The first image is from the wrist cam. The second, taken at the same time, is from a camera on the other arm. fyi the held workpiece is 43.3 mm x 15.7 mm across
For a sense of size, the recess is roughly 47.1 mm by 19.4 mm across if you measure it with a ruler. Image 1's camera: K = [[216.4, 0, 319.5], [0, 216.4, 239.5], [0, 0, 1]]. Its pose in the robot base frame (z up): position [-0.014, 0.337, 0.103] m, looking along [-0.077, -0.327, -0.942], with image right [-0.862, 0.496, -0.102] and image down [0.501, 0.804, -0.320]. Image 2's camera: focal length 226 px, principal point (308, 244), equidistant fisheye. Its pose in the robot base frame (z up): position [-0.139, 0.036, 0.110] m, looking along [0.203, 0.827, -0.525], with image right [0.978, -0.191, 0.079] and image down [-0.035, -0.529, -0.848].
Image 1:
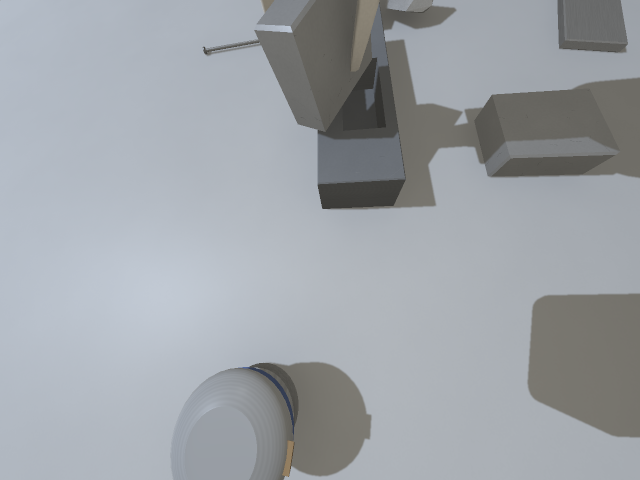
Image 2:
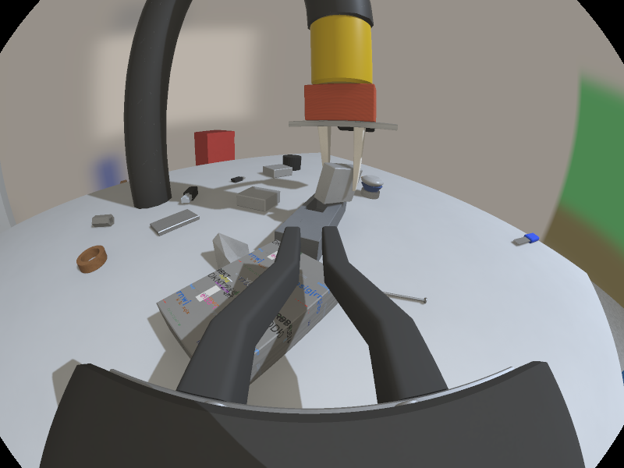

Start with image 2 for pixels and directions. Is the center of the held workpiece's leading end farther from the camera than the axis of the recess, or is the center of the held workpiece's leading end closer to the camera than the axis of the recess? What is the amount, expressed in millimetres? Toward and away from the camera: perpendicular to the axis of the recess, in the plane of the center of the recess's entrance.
Farther, 2.8 mm

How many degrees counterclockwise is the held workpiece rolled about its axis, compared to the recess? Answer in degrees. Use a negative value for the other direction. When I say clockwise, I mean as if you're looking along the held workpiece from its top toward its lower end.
-32

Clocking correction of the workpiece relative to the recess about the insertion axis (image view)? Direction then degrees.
CCW 32 deg

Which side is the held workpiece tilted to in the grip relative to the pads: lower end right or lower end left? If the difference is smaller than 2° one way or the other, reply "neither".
Left

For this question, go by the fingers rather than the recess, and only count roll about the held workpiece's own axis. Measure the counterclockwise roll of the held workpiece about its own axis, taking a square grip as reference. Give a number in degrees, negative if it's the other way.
-32

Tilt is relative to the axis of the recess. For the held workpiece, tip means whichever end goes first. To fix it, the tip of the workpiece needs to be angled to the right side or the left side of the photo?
It needs to be angled to the right side.

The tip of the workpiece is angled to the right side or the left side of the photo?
It is angled to the left side.

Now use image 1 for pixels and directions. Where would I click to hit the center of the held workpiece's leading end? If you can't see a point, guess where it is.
(335, 93)

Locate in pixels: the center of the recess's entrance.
(361, 91)

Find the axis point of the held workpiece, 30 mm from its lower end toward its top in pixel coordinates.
(317, 13)

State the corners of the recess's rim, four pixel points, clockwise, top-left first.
(340, 61), (377, 57), (386, 127), (343, 130)

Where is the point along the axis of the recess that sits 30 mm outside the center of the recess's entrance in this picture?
(367, 12)

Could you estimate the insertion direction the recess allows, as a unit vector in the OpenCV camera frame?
[0.10, 0.32, 0.94]

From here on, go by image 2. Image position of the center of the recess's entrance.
(320, 203)

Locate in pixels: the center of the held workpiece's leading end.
(333, 199)

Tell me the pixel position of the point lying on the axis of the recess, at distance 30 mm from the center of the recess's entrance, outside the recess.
(322, 175)

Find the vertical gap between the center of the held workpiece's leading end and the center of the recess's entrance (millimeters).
4.7 mm

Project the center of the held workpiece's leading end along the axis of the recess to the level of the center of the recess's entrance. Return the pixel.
(332, 203)

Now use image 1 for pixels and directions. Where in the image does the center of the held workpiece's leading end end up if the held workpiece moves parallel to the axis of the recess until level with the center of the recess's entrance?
(335, 102)
